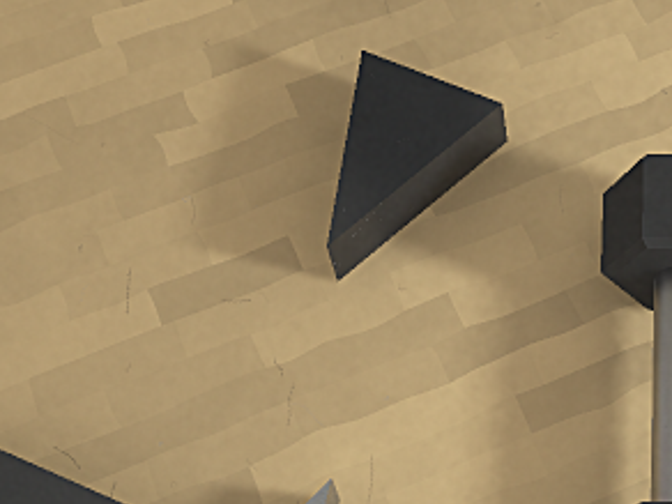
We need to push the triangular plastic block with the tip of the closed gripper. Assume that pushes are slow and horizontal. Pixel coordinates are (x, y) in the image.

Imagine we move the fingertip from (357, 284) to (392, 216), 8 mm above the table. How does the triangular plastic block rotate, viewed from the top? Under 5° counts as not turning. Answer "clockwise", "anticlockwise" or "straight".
clockwise
